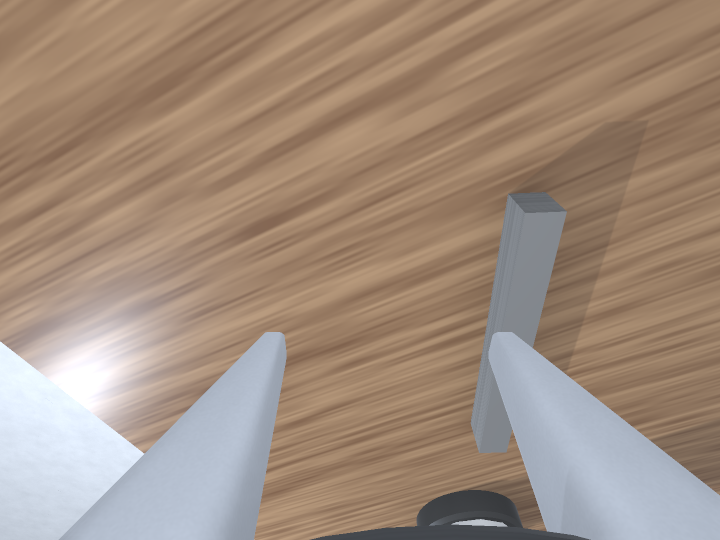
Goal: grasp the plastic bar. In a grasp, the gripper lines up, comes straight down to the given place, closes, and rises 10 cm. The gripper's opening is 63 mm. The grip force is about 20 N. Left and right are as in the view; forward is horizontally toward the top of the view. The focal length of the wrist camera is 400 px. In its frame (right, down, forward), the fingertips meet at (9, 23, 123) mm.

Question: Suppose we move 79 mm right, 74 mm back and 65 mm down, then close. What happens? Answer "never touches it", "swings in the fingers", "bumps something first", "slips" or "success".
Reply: never touches it

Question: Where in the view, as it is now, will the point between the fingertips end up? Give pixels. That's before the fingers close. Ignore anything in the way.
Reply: (518, 364)

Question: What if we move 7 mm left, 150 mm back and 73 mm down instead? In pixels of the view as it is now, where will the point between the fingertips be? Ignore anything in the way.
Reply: (361, 439)

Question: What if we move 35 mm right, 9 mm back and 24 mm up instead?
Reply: (524, 431)

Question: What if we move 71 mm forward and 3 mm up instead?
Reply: (402, 97)

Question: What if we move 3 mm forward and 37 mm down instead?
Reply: (381, 272)
